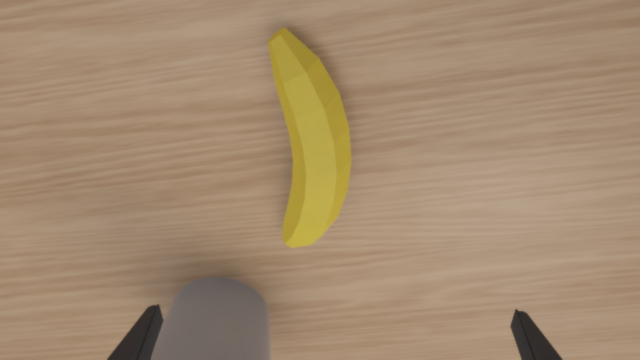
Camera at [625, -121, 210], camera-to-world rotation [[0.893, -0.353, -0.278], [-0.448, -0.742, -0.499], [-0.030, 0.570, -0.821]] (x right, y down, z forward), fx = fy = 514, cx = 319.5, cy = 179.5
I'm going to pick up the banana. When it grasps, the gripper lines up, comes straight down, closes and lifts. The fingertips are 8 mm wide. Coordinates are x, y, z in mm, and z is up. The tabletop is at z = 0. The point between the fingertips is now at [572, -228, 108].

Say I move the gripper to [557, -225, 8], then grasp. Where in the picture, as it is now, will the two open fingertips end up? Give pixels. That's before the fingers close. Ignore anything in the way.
[191, 147] and [417, 148]

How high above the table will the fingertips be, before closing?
8 mm

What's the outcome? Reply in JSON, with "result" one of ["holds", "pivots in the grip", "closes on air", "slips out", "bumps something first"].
{"result": "holds"}

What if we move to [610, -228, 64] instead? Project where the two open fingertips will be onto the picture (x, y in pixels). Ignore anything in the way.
[284, 183] and [586, 185]

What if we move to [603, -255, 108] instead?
[293, 335] and [637, 341]
